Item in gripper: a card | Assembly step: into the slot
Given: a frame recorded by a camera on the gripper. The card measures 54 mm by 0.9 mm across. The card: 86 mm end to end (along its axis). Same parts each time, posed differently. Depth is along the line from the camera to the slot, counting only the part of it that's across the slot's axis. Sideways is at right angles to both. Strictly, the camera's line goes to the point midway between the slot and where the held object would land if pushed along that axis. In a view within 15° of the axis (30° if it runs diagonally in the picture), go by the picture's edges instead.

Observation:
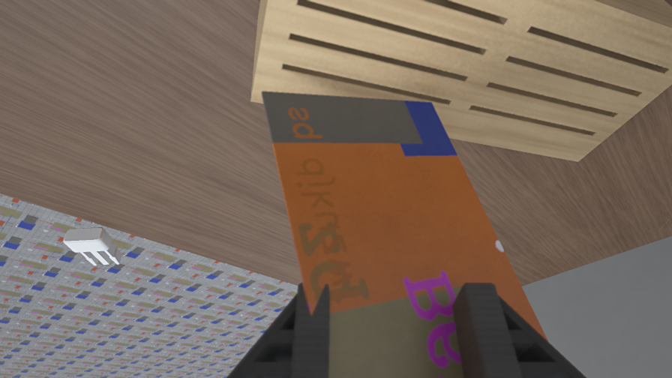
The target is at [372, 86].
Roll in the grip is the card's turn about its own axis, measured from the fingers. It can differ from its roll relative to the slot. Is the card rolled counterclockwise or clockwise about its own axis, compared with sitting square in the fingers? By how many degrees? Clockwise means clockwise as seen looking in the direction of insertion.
21 degrees clockwise
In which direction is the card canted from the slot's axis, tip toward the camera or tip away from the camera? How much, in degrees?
11 degrees toward
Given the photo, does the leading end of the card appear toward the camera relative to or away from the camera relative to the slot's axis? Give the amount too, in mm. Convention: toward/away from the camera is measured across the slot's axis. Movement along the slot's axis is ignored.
3.4 mm toward
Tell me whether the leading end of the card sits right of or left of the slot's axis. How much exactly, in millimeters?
5.6 mm left
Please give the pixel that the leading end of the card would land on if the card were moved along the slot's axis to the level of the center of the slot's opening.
[352, 81]
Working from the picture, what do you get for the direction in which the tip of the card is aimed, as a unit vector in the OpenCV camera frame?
[-0.26, -0.85, 0.45]

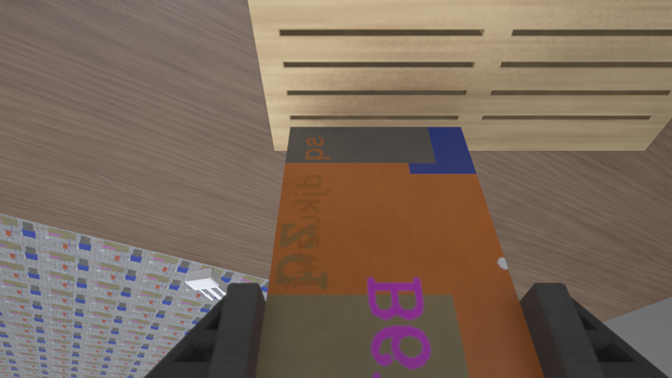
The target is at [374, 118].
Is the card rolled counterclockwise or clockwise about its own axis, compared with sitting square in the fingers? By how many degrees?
0 degrees
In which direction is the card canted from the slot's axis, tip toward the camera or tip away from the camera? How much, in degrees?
0 degrees
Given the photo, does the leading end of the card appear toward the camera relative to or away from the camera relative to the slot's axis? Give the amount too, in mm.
0.0 mm
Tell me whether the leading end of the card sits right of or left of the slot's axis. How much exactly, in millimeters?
0.0 mm
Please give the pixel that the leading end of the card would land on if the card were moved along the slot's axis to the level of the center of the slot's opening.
[374, 118]
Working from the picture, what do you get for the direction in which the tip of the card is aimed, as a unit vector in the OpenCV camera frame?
[0.00, -0.75, 0.67]

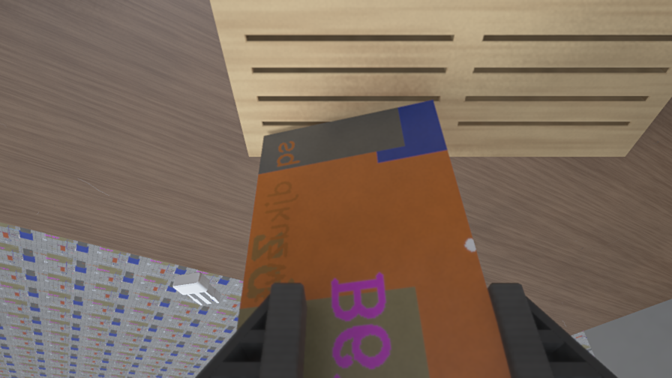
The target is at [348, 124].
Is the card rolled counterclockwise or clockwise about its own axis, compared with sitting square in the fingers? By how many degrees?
14 degrees counterclockwise
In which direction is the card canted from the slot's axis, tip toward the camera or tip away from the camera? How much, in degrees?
3 degrees toward
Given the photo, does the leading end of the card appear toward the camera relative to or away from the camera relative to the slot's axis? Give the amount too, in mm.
3.3 mm toward
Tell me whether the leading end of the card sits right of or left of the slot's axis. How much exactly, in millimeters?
0.9 mm left
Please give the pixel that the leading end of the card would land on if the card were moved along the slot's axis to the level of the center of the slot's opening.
[345, 115]
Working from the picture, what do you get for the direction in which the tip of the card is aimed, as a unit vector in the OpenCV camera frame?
[-0.03, -0.78, 0.62]

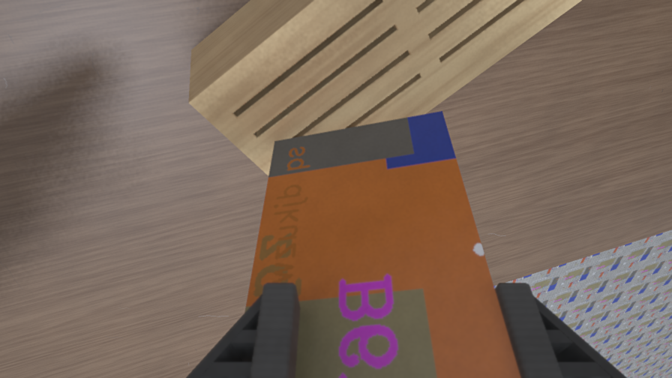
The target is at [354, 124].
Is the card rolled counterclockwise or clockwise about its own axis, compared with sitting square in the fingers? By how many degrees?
13 degrees counterclockwise
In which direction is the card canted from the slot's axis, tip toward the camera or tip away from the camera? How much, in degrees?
1 degree toward
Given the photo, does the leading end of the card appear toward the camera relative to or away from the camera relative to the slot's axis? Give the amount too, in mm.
4.7 mm toward
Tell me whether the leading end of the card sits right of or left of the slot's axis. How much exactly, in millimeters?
0.1 mm left
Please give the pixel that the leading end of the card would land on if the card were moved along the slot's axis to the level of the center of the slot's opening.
[347, 115]
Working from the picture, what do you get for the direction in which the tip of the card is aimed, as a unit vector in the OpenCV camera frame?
[0.00, -0.75, 0.67]

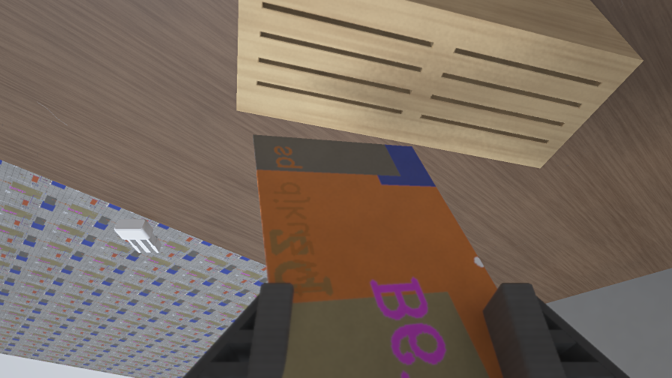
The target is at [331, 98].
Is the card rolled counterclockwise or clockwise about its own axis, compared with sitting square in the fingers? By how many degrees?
15 degrees clockwise
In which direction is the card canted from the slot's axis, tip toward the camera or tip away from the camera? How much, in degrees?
7 degrees away
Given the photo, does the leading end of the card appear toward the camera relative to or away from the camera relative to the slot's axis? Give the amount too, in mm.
2.1 mm toward
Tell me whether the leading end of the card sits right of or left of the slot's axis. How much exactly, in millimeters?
2.9 mm right
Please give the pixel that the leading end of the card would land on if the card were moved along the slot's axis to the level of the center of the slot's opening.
[339, 94]
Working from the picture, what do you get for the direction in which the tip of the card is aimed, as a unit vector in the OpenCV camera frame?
[-0.23, -0.67, 0.70]

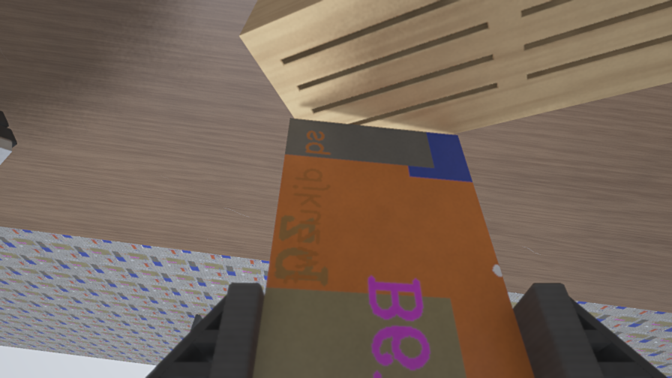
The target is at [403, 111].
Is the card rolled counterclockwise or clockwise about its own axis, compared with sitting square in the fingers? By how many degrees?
7 degrees clockwise
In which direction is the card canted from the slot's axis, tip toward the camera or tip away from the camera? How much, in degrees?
2 degrees away
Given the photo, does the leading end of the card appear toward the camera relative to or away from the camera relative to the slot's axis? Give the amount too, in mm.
3.8 mm away
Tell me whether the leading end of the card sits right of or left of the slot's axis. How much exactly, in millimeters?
8.8 mm left
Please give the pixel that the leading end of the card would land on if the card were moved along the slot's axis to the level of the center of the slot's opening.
[375, 120]
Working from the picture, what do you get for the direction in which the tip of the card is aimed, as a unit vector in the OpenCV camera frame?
[0.00, -0.75, 0.67]

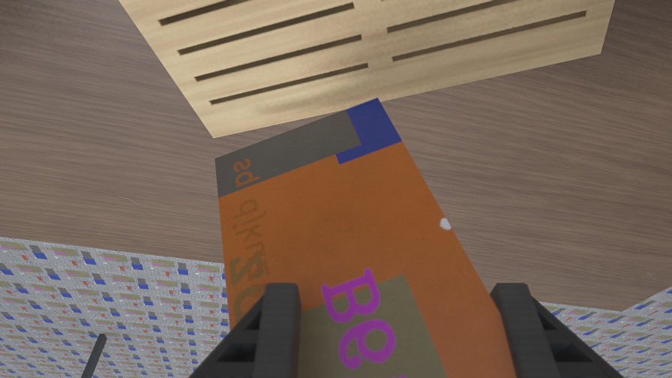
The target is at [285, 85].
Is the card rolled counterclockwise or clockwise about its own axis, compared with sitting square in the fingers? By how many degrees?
13 degrees counterclockwise
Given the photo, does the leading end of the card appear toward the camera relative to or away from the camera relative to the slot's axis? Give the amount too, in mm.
4.6 mm away
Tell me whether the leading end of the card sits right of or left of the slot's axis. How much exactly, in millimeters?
5.2 mm right
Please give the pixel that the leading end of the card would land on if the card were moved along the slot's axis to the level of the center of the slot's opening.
[299, 99]
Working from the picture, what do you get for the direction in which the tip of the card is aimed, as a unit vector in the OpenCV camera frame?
[-0.27, -0.73, 0.62]

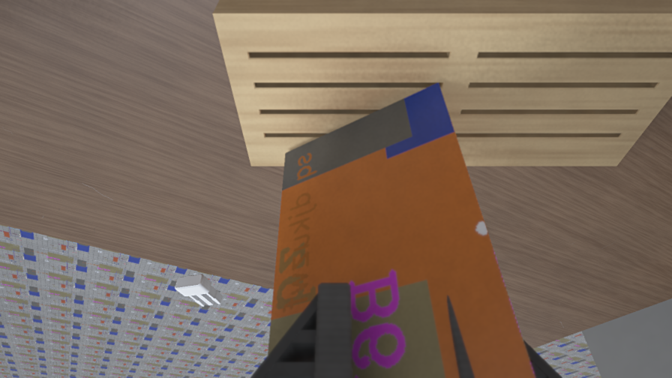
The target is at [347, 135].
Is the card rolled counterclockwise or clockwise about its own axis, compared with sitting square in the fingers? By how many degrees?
30 degrees counterclockwise
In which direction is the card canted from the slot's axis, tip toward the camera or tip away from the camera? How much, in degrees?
2 degrees toward
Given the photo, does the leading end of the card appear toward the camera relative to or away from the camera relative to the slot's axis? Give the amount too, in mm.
7.2 mm toward
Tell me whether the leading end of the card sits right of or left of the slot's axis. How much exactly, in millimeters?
2.8 mm right
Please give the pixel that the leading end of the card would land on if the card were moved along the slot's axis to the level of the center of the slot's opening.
[355, 117]
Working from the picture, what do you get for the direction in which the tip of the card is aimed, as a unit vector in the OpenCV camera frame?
[-0.03, -0.77, 0.63]
